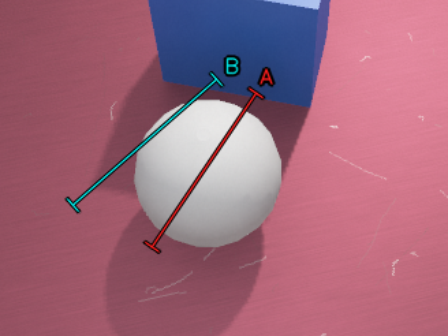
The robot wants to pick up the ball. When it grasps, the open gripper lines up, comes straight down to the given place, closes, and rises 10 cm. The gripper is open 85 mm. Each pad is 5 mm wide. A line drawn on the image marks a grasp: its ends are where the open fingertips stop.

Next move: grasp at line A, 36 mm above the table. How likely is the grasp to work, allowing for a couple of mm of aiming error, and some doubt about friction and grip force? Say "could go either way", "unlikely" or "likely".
likely
